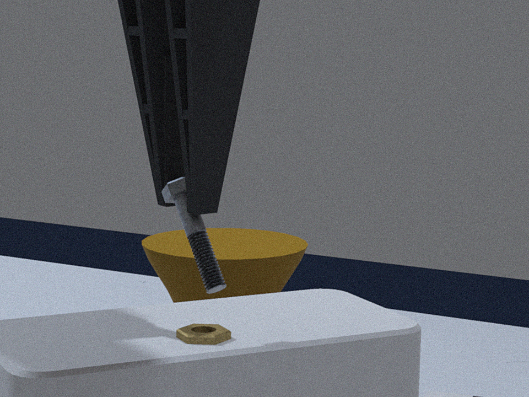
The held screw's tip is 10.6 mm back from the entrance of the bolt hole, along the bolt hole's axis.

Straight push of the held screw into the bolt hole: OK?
No. Tilt the held screw's rear end 19.8° right and 26.1° closer to the camera, pivoting on its tip. Shift the held screw 2.9 mm left and 4.3 mm farther from the camera. Then push it straight in.
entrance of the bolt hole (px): [203, 329]
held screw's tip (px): [216, 289]
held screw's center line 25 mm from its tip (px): [181, 191]
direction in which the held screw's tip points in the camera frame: [0.34, 0.90, -0.26]
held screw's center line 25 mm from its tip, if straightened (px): [218, 181]
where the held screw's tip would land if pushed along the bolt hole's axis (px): [216, 334]
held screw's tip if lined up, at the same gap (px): [204, 285]
